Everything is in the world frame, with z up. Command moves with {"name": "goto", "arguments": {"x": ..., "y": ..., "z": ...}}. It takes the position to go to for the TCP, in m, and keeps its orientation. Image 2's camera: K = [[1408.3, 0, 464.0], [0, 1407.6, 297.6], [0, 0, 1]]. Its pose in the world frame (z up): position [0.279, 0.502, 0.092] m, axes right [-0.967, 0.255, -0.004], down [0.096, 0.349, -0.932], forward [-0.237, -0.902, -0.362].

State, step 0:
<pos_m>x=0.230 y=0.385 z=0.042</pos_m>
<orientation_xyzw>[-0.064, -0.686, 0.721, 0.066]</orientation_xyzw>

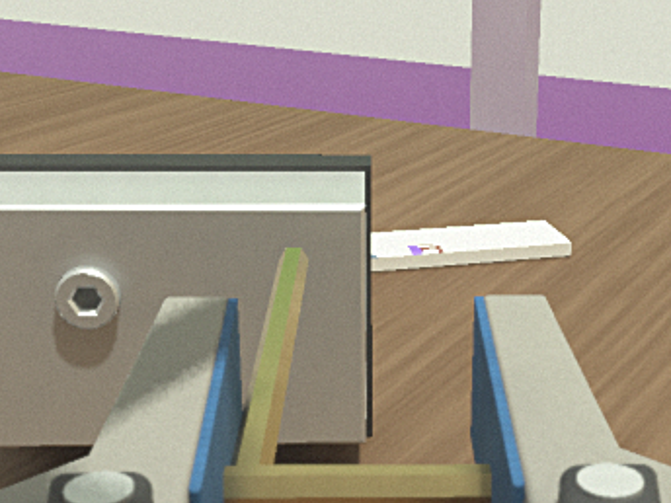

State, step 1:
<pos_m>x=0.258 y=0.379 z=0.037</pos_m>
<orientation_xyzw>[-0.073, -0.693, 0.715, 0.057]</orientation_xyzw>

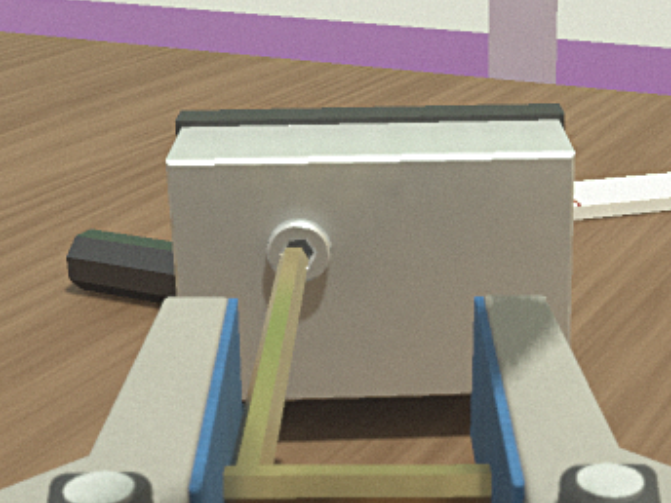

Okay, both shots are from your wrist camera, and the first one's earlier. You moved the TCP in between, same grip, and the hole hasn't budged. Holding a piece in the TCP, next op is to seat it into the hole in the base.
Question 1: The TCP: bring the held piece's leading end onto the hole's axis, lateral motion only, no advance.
{"name": "goto", "arguments": {"x": 0.258, "y": 0.379, "z": 0.034}}

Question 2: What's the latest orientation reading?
[-0.073, -0.693, 0.715, 0.057]
